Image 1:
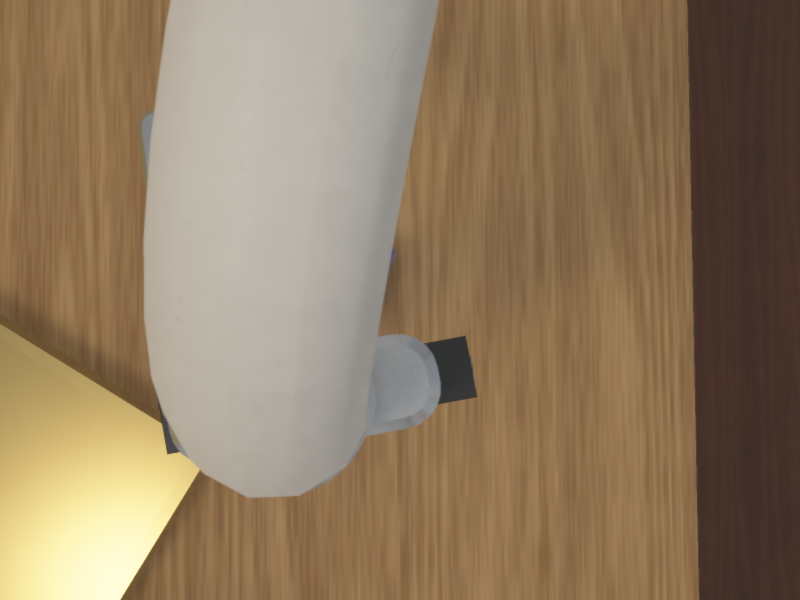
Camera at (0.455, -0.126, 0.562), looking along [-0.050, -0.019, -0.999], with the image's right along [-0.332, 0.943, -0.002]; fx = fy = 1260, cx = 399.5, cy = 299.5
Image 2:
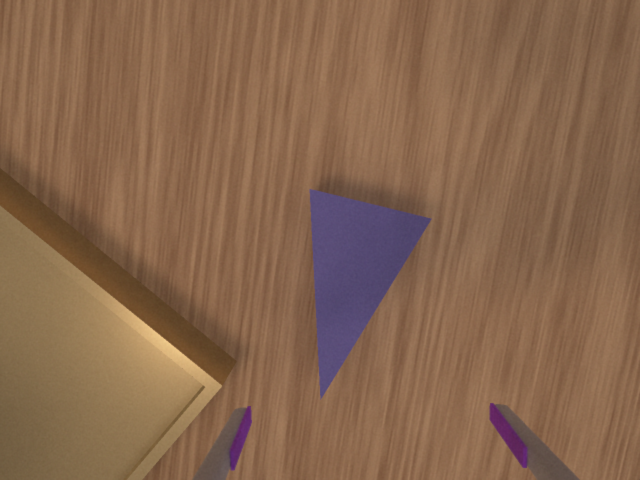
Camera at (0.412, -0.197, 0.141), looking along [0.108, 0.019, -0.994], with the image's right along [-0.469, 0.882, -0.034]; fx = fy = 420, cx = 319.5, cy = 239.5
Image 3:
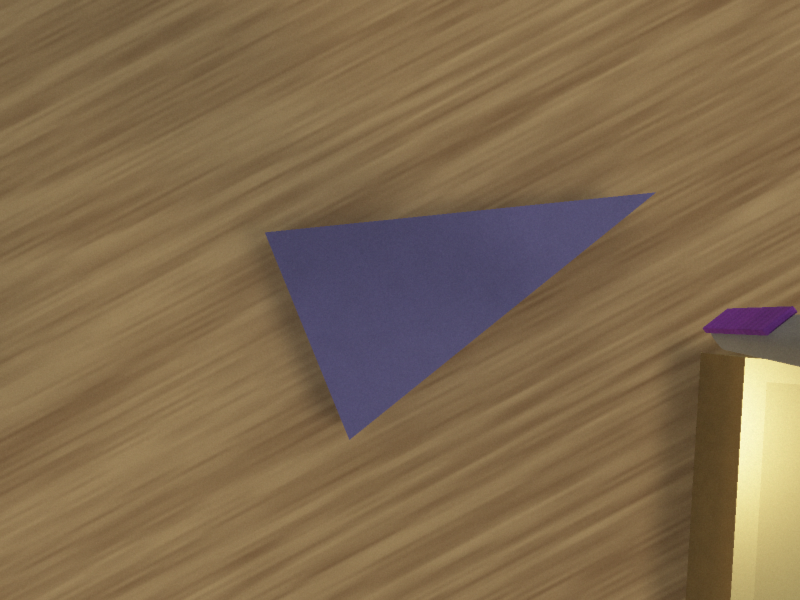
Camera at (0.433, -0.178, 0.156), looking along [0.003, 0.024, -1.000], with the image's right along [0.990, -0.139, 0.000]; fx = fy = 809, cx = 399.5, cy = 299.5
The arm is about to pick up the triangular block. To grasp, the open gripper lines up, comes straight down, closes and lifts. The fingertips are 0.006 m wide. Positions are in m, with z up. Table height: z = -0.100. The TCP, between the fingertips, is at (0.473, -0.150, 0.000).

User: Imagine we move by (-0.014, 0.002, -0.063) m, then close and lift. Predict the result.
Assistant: The fingers miss it, and close on air.

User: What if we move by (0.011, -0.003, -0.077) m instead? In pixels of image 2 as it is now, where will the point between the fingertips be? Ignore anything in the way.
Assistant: (342, 353)

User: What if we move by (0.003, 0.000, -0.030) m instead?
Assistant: (360, 381)
